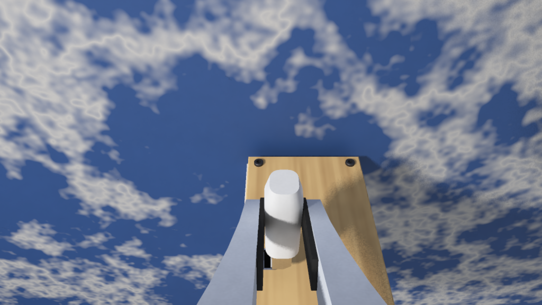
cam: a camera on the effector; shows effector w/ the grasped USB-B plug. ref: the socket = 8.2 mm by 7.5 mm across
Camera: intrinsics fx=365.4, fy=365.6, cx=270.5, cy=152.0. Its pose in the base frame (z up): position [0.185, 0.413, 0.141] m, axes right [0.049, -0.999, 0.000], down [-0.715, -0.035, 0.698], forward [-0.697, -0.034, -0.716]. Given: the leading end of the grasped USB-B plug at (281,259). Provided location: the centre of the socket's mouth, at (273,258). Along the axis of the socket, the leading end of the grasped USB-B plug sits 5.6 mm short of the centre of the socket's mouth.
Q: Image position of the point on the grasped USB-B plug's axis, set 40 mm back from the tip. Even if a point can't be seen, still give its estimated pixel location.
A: (283,193)
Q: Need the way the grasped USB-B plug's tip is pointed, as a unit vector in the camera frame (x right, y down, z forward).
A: [0.00, 0.72, 0.70]
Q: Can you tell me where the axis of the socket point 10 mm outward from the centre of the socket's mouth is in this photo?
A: (273,245)
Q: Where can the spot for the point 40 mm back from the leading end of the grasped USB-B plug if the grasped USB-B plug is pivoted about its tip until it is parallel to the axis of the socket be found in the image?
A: (283,193)
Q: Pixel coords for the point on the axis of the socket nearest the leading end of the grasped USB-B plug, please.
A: (273,251)
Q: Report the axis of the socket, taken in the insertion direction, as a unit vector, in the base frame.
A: [-1.00, -0.05, 0.00]
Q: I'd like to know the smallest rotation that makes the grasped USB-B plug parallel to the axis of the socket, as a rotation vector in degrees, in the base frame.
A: [0, 0, 0]
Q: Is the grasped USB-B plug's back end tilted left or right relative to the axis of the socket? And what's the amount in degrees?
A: 0 degrees
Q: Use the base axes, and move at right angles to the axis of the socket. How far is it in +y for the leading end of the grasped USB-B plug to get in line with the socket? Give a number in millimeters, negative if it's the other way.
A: +3.0
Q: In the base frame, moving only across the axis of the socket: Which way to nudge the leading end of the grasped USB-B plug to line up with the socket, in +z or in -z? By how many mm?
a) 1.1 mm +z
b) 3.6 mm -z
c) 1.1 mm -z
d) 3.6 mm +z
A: b
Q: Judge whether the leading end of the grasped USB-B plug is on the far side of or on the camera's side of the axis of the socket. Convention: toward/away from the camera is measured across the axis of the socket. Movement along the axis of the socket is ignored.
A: camera's side
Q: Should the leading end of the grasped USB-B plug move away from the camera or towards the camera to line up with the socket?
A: away
